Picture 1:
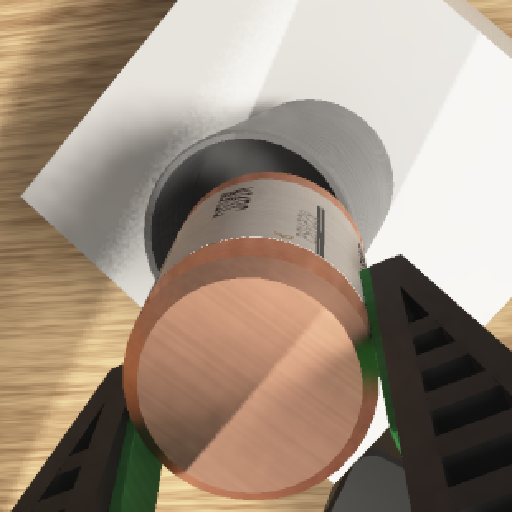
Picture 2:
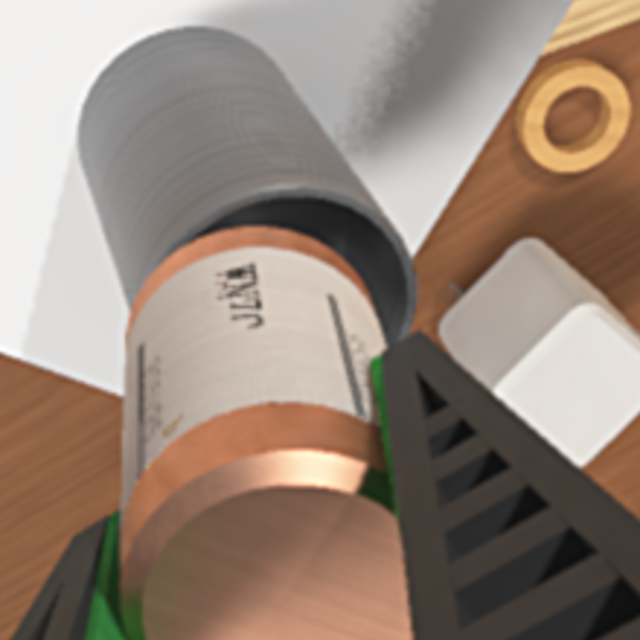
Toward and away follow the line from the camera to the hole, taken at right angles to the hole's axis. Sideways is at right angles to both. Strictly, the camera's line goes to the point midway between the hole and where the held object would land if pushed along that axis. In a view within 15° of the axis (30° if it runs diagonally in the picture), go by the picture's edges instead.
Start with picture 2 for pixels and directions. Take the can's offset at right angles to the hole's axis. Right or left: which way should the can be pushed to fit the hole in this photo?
It should be pushed to the right.
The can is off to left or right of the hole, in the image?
Left
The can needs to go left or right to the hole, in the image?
Right
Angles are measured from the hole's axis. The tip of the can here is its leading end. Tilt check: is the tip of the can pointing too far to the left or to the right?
right
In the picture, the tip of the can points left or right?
right
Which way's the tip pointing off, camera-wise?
Away from the camera.
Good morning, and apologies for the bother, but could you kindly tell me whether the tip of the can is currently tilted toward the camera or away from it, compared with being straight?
Away
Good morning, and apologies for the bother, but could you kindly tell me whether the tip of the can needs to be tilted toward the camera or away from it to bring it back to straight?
Toward
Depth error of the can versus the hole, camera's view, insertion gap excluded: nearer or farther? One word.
nearer
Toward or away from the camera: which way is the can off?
Toward the camera
